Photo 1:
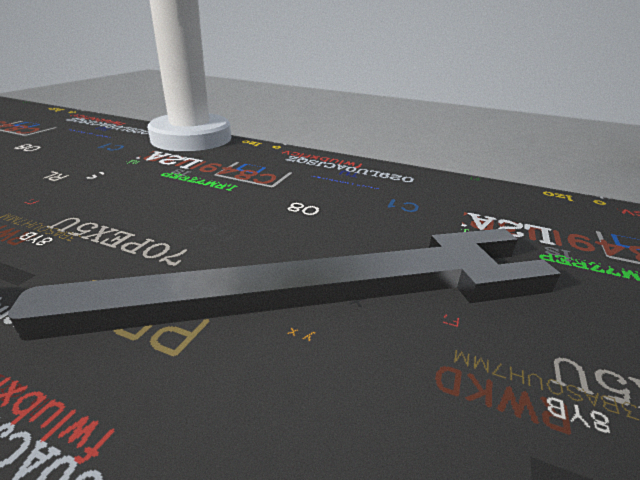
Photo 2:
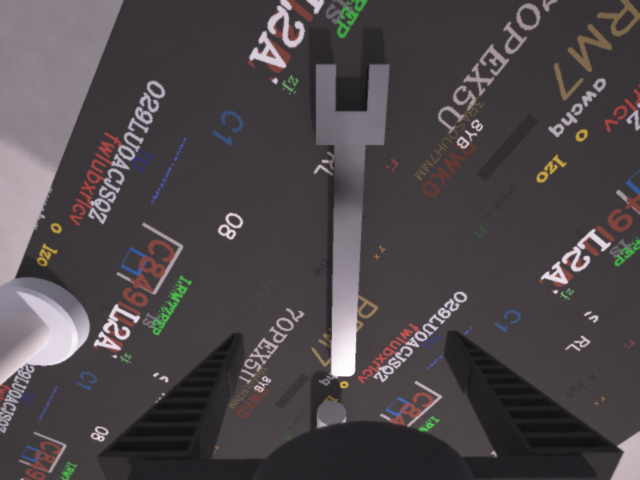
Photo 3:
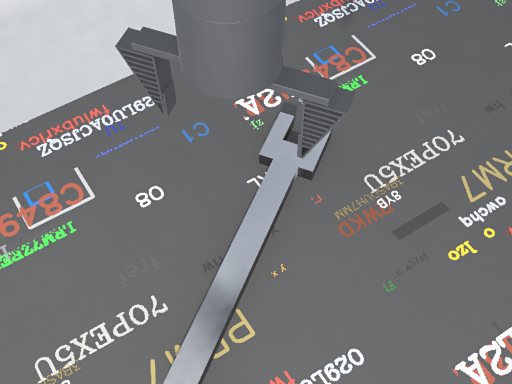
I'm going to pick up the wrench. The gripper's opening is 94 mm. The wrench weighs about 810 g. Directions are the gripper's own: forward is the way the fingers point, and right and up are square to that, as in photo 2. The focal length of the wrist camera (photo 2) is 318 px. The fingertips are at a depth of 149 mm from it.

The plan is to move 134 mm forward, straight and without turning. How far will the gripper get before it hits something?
All the way

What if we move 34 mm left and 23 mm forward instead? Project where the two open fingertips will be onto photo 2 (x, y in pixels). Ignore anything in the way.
(190, 316) and (366, 314)

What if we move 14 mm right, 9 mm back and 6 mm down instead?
(273, 369) and (483, 367)

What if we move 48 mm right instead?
(347, 343) and (548, 341)

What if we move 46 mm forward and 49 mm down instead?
(267, 357) and (409, 355)

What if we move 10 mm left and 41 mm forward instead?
(242, 298) and (402, 296)

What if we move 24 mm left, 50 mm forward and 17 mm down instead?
(226, 314) and (374, 312)

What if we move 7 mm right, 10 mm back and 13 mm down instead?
(256, 381) and (464, 379)

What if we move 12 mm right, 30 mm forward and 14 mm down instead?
(278, 330) and (443, 328)
